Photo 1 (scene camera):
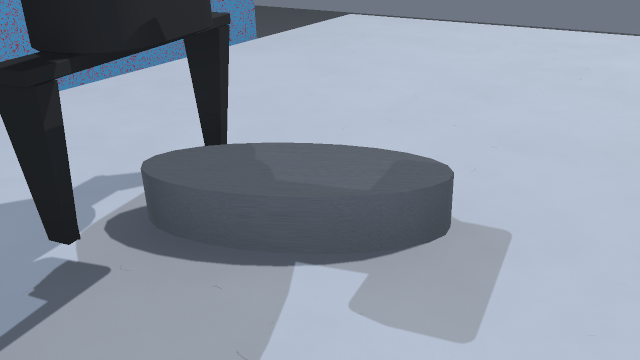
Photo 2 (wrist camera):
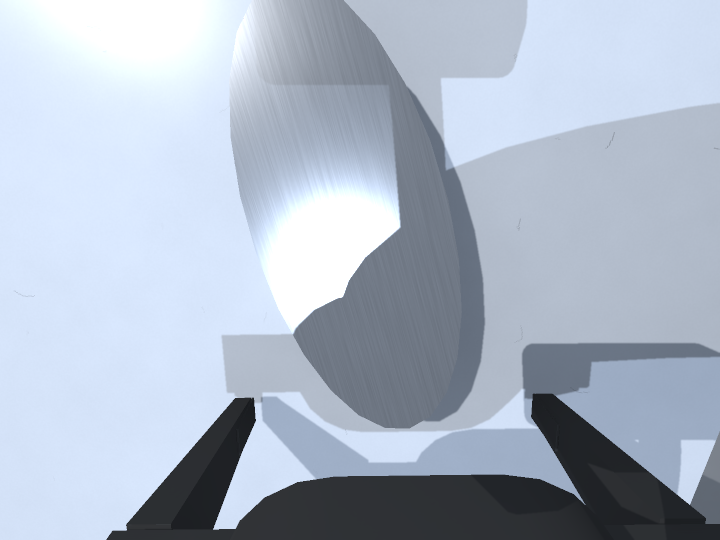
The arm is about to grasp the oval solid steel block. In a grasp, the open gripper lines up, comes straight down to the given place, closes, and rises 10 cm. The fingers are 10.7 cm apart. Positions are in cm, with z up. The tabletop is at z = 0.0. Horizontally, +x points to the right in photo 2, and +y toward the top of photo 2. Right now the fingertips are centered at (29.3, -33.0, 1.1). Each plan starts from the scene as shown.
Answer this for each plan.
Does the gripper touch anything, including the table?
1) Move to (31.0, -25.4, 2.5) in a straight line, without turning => Yes.
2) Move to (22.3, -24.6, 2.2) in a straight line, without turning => Yes.
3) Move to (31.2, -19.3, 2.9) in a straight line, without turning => Yes.
